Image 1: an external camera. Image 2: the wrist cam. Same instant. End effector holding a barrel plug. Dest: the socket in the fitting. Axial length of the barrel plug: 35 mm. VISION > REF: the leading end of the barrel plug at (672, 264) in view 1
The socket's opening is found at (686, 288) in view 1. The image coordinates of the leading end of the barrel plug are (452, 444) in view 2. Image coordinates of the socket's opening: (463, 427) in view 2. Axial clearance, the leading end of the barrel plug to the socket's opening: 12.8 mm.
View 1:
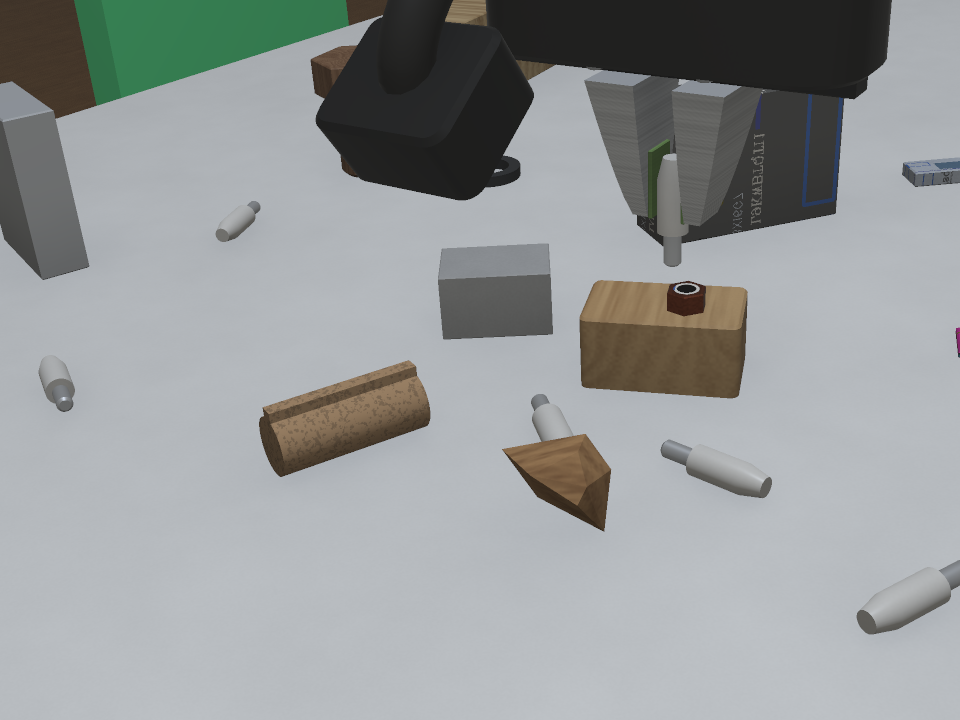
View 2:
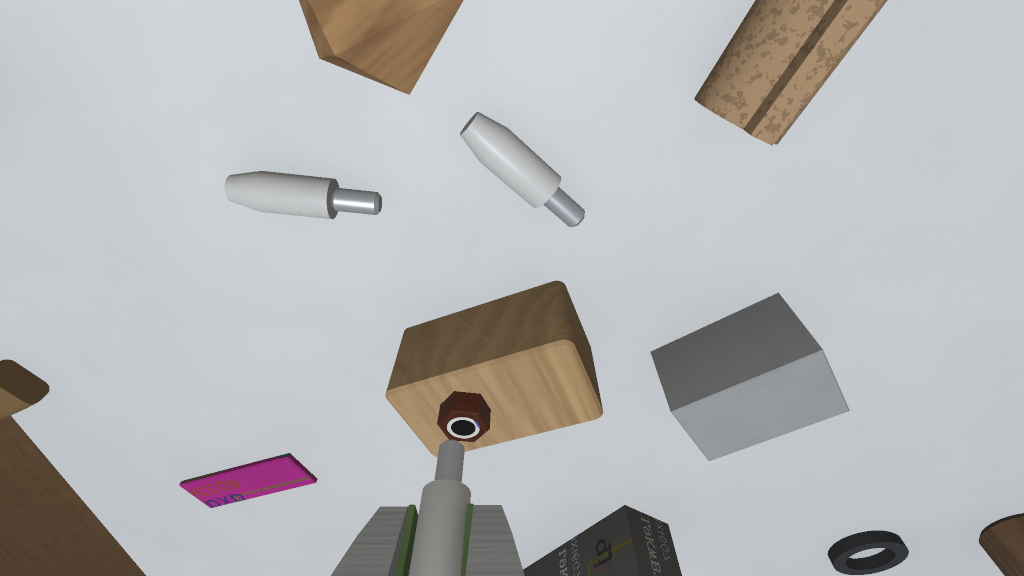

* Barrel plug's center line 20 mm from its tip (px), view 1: (673, 203)
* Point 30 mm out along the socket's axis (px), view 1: (687, 200)
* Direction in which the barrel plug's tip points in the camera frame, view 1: [0.06, 0.89, 0.46]
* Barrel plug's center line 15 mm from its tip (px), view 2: (444, 512)
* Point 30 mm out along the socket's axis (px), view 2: (449, 551)
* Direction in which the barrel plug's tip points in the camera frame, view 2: [0.00, -0.59, 0.80]
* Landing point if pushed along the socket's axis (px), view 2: (458, 399)
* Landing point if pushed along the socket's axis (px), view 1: (672, 301)
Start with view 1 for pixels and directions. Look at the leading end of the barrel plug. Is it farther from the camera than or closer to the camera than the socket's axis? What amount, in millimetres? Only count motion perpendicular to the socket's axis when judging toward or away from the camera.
10 mm closer
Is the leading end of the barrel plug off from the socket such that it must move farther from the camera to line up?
Yes
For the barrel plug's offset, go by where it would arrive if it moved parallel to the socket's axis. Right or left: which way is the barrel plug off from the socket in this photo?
It's off to the left.
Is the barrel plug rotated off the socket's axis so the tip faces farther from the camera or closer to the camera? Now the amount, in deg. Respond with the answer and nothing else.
1° closer
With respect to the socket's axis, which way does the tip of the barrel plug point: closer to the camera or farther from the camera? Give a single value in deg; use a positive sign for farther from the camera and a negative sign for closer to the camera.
-1
